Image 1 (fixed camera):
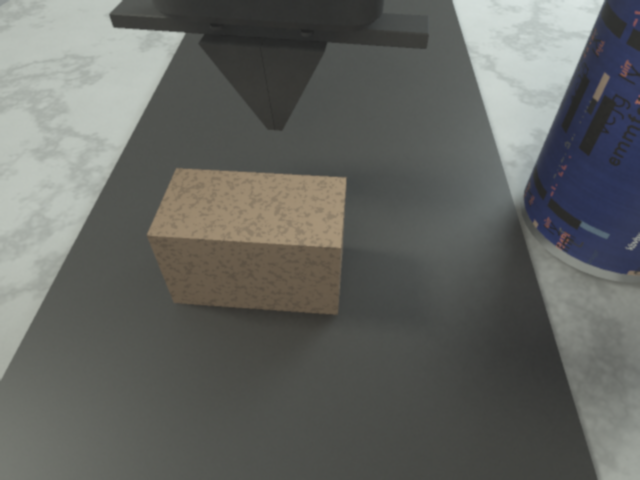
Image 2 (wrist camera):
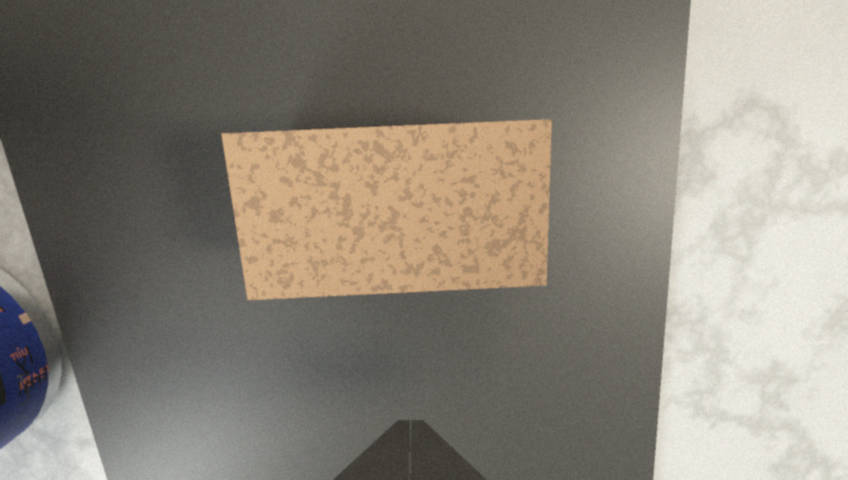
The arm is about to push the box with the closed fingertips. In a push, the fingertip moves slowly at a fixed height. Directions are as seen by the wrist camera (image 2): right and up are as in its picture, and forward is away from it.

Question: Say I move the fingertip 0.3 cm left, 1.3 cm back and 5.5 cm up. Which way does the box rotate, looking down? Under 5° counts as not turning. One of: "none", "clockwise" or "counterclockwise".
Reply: none

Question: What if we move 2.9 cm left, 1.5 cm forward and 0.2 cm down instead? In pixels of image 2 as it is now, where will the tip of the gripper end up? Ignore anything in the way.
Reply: [318, 414]

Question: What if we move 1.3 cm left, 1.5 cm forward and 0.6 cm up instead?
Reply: [370, 390]

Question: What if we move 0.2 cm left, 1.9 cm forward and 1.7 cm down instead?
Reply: [406, 457]

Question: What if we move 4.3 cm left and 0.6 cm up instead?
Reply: [251, 409]

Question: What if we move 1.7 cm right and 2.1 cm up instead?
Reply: [473, 356]

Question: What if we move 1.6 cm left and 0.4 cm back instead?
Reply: [346, 440]
